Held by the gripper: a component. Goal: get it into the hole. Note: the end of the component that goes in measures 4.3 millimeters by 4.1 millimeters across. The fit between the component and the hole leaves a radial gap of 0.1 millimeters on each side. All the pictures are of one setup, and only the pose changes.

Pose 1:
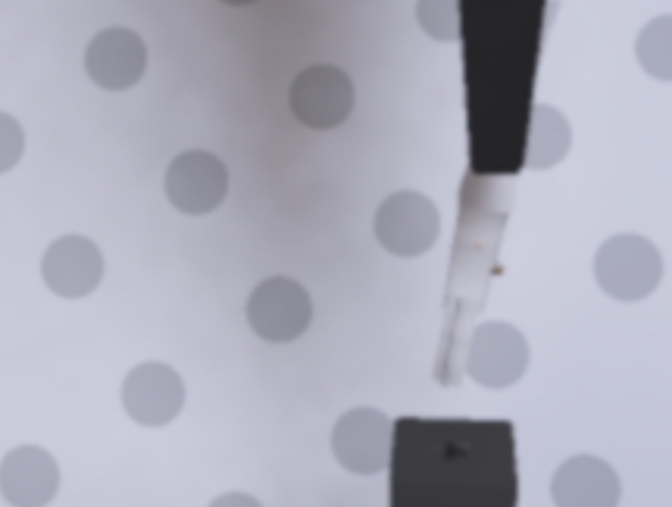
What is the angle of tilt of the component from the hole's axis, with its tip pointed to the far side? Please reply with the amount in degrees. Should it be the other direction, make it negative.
1
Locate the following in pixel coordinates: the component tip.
(447, 382)
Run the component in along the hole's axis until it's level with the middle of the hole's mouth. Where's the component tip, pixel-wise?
(446, 428)

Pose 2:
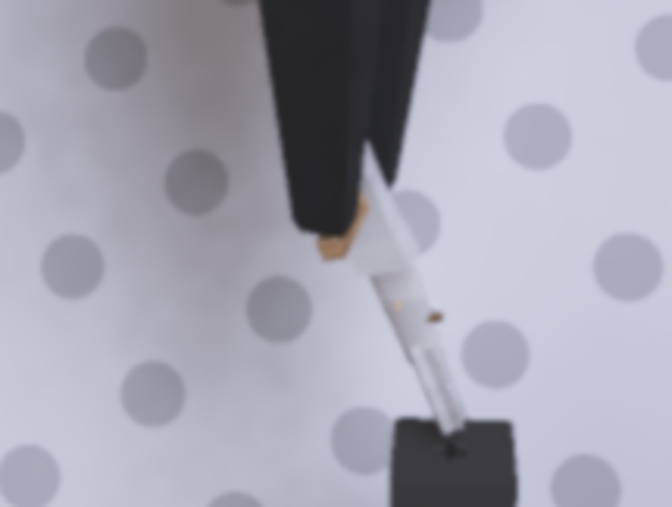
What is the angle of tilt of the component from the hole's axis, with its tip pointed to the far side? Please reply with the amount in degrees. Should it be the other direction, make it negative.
9
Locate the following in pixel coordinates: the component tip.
(453, 423)
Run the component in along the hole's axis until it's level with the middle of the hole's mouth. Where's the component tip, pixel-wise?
(453, 450)

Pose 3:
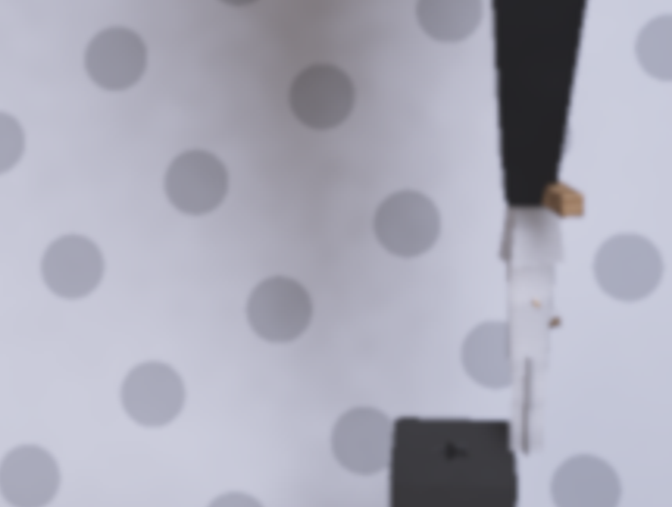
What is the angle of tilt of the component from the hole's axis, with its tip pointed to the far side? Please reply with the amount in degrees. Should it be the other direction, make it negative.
-5
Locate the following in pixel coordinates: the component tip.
(526, 448)
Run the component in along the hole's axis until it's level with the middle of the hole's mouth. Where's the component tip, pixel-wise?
(526, 450)
